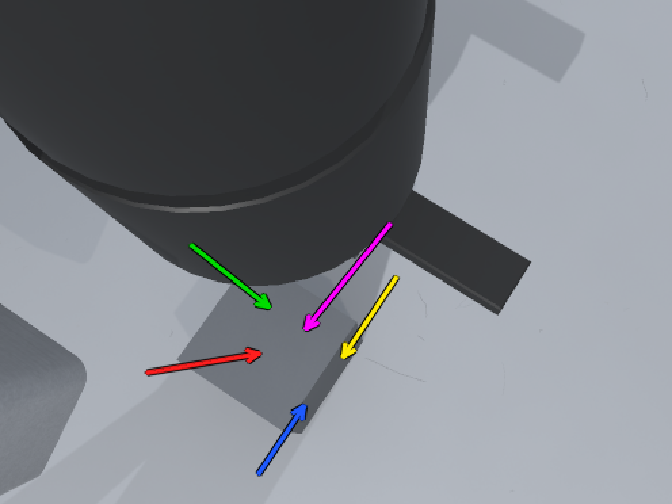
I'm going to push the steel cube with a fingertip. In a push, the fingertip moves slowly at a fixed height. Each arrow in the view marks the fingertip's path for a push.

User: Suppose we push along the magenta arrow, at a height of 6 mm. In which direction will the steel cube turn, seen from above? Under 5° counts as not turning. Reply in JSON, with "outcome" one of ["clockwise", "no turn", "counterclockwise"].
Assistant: {"outcome": "no turn"}
